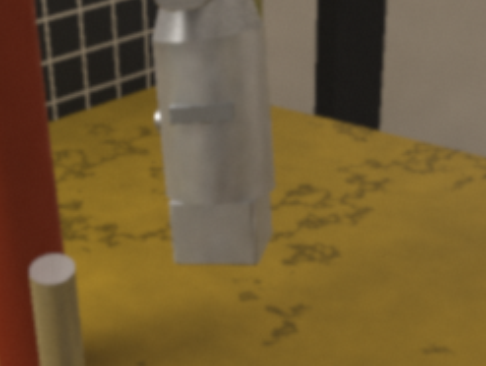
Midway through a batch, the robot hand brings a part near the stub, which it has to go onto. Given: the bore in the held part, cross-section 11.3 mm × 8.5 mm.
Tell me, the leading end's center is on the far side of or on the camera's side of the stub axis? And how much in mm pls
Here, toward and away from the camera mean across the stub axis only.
Camera's side, 6 mm

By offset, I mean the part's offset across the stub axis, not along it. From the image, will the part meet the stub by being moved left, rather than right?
Yes

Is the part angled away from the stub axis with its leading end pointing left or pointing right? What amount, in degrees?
Right, 1.9°

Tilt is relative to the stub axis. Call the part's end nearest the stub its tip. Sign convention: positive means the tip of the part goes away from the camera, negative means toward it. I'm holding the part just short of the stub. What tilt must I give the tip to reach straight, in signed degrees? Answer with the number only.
9.5

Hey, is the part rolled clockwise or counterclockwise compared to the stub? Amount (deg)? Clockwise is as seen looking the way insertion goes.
Clockwise, 18.2°

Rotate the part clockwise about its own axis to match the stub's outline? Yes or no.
No

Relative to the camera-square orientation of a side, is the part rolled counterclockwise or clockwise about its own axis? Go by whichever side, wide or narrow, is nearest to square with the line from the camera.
Clockwise
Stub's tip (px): (52, 268)
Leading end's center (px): (224, 248)
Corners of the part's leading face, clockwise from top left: (194, 233), (273, 233), (258, 266), (172, 264)
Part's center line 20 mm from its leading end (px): (214, 120)
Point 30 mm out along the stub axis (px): (33, 96)
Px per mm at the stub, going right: 6.0
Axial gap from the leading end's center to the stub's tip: 5 mm
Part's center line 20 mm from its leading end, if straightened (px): (222, 125)
